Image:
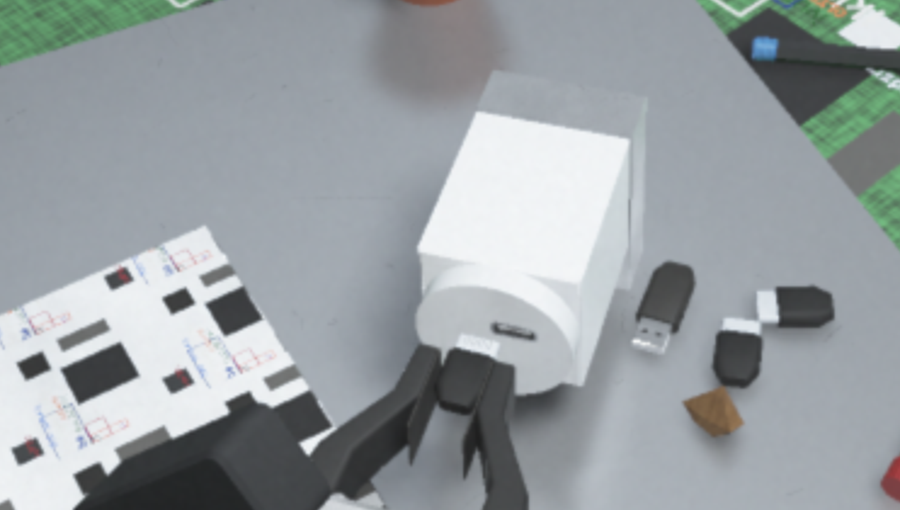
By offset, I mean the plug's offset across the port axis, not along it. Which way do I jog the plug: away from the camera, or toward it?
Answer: toward
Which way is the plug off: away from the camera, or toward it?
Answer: away
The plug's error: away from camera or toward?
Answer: Away from the camera.
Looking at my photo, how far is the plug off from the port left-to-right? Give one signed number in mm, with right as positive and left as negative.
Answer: -9.8 mm
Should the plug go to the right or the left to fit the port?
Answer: It should go to the right.
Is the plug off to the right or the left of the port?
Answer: It's off to the left.
